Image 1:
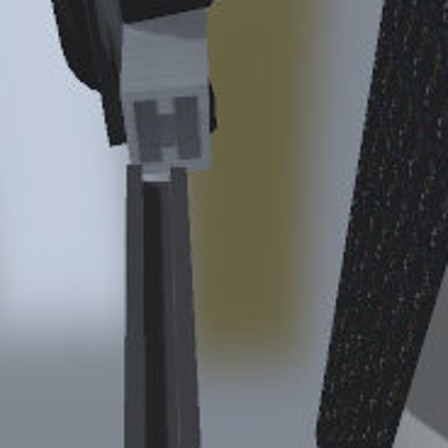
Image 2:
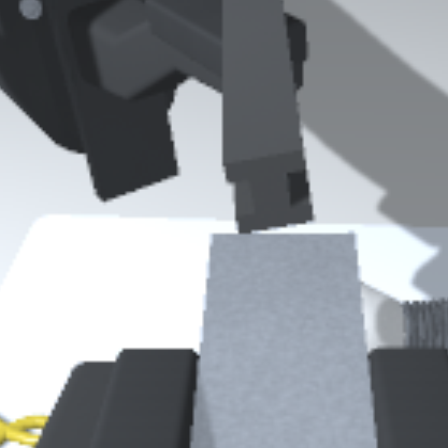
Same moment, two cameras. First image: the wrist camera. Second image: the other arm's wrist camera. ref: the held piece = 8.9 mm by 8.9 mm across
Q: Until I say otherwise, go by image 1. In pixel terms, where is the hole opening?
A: [167, 133]
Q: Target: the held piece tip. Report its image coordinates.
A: [155, 194]
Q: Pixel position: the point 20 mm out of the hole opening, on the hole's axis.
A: [167, 220]
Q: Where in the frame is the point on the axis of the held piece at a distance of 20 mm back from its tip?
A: [156, 287]
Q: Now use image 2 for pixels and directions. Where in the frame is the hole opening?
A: [283, 292]
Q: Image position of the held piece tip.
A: [269, 193]
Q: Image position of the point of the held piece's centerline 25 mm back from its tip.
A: [262, 100]
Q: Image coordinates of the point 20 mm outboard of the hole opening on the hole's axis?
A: [283, 190]
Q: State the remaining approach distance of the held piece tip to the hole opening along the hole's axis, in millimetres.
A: 16 mm
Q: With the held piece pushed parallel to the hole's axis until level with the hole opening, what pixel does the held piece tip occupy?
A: [268, 277]
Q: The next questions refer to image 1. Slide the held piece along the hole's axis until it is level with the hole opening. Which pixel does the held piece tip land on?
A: [156, 124]
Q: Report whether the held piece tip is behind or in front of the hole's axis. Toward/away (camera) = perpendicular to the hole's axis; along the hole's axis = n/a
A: in front
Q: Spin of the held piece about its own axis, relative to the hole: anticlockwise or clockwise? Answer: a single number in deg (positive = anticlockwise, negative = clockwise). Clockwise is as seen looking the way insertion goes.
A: -9.2
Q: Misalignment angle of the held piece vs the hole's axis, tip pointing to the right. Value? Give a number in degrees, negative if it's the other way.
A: -1.4
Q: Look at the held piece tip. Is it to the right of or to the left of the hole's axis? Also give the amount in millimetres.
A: 2 mm left
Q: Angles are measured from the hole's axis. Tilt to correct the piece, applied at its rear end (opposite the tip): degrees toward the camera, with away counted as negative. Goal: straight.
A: -2.9°
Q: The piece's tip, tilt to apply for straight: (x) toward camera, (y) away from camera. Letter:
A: x
